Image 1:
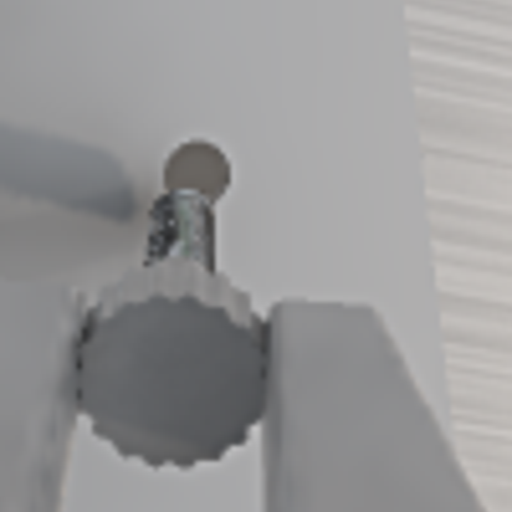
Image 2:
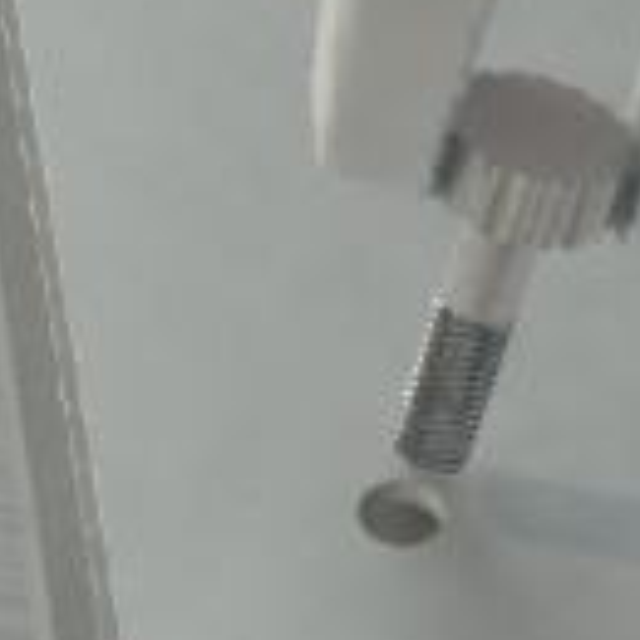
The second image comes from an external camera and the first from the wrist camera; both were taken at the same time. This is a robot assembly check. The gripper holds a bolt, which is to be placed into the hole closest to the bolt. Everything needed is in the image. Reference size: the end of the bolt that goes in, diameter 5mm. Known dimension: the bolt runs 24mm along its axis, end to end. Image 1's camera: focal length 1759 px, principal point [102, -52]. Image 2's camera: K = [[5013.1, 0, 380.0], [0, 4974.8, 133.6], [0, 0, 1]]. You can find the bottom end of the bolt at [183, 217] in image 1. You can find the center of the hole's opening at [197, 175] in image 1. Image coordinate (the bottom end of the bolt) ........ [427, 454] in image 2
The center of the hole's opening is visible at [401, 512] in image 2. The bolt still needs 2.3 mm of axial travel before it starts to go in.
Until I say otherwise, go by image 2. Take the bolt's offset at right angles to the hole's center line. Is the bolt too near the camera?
No
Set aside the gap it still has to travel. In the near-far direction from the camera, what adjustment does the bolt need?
Move it nearer the camera.
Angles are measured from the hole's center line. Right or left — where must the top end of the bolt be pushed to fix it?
It must be pushed to the left.
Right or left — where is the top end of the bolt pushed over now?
It is pushed over to the right.
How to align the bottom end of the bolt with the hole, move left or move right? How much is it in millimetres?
Left, 1 mm
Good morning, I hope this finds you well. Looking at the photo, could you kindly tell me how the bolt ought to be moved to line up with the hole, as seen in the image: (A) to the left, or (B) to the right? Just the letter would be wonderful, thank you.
A
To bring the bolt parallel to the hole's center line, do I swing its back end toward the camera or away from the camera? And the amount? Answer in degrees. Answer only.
Toward, 14 deg
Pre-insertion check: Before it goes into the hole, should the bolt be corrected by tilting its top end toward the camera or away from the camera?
Its top end should be tilted 14° toward the camera.
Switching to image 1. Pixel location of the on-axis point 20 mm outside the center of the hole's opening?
[270, 228]
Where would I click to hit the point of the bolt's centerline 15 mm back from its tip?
[176, 311]
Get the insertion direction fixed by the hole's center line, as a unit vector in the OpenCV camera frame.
[-0.18, -0.04, 0.98]
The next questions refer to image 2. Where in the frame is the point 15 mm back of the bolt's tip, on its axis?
[495, 256]
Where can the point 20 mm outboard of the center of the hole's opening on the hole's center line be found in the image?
[410, 293]
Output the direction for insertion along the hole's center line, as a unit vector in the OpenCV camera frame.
[-0.02, 0.69, 0.72]
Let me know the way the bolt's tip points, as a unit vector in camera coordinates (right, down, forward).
[-0.26, 0.82, 0.52]
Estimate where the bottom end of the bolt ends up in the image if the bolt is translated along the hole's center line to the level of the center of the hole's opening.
[426, 478]
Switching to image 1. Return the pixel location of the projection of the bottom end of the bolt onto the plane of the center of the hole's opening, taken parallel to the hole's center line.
[176, 211]
